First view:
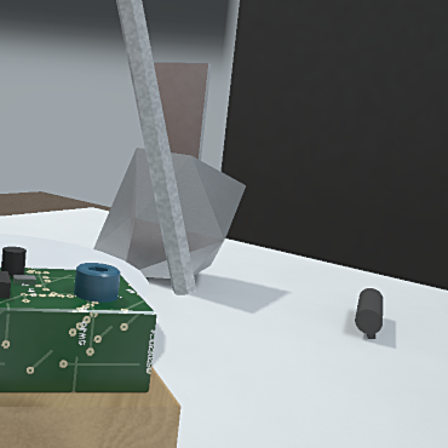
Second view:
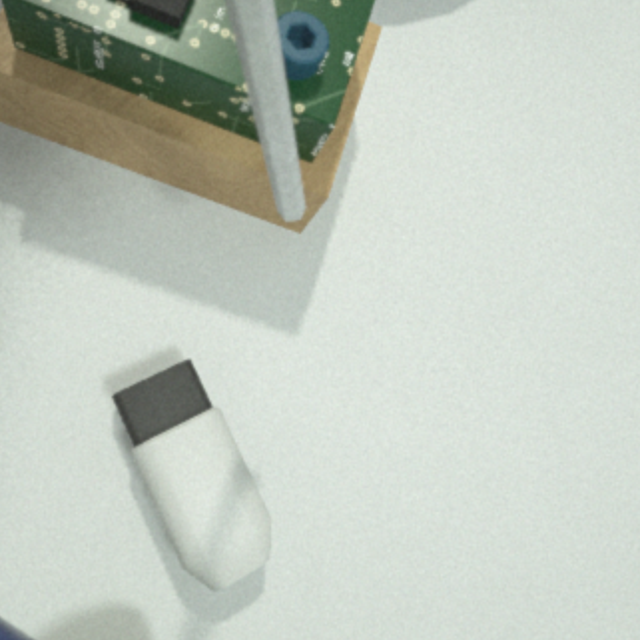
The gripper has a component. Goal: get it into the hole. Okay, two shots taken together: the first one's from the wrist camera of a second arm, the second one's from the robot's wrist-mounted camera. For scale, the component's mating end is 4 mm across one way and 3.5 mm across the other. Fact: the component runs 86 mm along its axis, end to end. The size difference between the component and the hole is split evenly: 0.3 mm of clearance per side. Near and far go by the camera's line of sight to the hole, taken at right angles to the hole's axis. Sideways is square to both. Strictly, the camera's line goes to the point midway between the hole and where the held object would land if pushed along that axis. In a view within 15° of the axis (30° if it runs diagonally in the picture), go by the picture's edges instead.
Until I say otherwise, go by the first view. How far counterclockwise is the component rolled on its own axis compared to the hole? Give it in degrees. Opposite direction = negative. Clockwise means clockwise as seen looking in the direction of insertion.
-7
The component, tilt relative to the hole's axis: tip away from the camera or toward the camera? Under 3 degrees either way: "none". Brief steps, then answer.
If it were straight, the component would be seen about 74° from end-on
It's seen about 68° from end-on
Its top leans 74 - 68 = 6° toward the camera, so its tip points away from the camera
Answer: Away
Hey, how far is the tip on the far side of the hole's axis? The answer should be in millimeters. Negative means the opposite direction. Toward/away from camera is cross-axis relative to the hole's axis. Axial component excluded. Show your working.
The first view: tip at [184, 291], hole at [98, 268]
The second view: tip at [291, 210], hole at [301, 35]
Let g be the gap along the axis, d the offset away from the first view's camera, and s the offset to the right in the first view
s ≈ 16.2 mm
In the first view it looks -2.3 mm out along the axis: 0.97 g + 0.26 d - 0.02 s = -2.3
In the second view it looks -22.5 mm out along the axis: 0.55 g + 0.8 d - 0.23 s = -22.5
Solving: g = 5.2 mm, d = -27.1 mm
Answer: -27.1
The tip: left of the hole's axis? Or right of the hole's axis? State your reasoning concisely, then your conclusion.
Tip at [184, 291], hole at [98, 268]
Gap along the axis ≈ 5.1 mm
Pushed straight in, it lands at [181, 321]
Its miss has a component of 86.6 px right
Scale that way ≈ 5.33 px/mm
Offset = 86.6 / 5.33 = 16.2 mm
Answer: Right
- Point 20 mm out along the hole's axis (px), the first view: [107, 175]
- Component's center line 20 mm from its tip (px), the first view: [162, 174]
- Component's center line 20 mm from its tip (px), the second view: [278, 142]
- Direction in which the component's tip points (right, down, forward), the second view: [0.02, 0.35, 0.94]
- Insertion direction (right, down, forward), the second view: [-0.27, 0.26, 0.93]
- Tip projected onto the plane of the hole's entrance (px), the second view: [284, 220]
